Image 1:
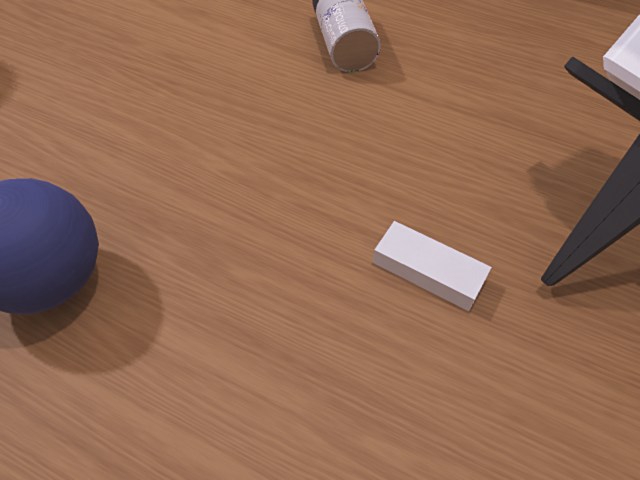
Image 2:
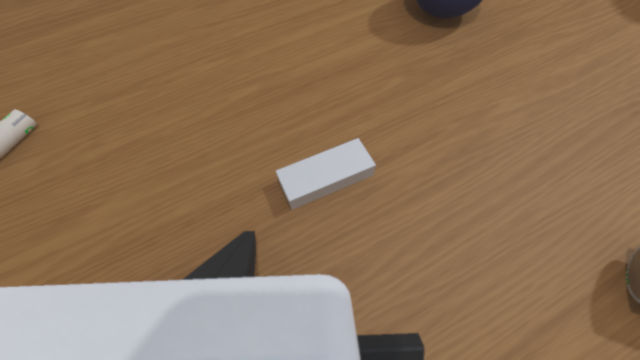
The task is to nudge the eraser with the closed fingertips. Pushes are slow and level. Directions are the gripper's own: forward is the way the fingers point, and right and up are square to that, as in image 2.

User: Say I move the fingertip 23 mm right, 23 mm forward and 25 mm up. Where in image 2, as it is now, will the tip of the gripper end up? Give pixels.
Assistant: [295, 179]

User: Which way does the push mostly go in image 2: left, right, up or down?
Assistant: up

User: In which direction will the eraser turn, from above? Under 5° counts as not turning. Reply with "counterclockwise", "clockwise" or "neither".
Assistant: clockwise

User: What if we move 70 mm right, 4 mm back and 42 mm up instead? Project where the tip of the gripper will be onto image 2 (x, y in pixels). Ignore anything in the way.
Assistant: [386, 152]
